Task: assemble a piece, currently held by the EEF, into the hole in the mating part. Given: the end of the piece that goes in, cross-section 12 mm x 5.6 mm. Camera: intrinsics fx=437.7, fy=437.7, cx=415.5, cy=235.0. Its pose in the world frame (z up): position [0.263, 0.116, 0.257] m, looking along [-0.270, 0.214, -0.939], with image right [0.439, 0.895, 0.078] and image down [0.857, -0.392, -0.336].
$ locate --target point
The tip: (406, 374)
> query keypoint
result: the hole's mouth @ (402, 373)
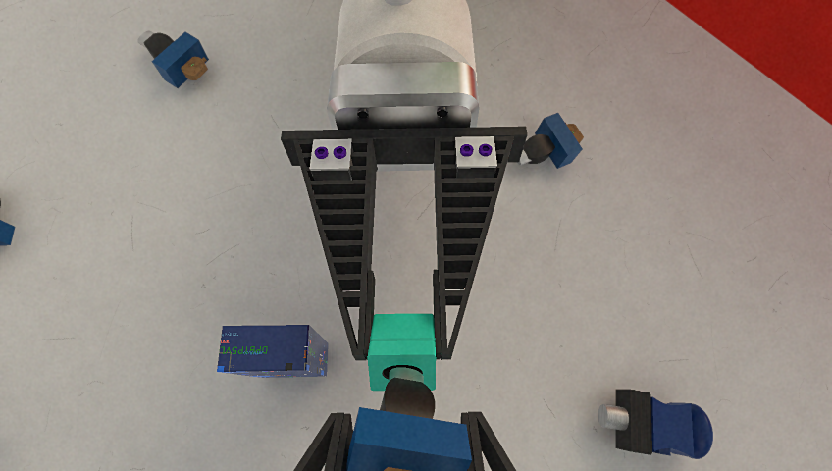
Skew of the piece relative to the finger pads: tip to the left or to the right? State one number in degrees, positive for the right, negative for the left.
-1
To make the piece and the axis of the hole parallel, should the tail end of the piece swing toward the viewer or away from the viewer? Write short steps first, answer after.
Tip at (406, 374)
30 mm back along its center line: (406, 448)
If it were straight, that would be at (403, 453)
The difference has a component of 5.3 px toward the viewer
At about 2.34 px/mm, that's 5.3 / 2.34 = 2.3 mm
Its tail end leans asin(2.3 / 30) = 4° that way, so its tip points away from the viewer
Final answer: Away
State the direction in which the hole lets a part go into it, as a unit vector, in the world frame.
[-0.64, 0.38, -0.67]
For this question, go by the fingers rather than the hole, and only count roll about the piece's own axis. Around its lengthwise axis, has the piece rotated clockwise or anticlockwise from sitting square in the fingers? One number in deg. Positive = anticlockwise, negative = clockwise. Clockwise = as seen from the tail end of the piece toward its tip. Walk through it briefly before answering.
Across its tip, its midline runs from (390, 371) to (422, 376)
Square in the fingers, that would run from (390, 374) to (422, 373)
So it's rolled about 14° clockwise
Final answer: -14
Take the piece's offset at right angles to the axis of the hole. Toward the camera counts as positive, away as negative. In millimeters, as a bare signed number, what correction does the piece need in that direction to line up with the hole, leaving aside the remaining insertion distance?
-1.7
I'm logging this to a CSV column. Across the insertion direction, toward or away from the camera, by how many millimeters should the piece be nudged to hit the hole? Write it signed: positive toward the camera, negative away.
-1.7
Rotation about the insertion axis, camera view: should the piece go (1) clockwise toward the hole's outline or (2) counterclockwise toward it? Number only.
2
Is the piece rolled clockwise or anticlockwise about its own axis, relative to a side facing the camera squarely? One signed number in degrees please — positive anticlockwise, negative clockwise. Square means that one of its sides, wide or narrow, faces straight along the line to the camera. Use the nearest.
-13
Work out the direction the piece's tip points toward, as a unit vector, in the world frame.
[-0.60, 0.34, -0.73]
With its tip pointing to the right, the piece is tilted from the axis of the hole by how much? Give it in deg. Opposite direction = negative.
-1
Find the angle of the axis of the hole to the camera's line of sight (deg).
45
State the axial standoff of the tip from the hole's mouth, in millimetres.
2.0
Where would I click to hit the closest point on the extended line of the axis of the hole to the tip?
(402, 377)
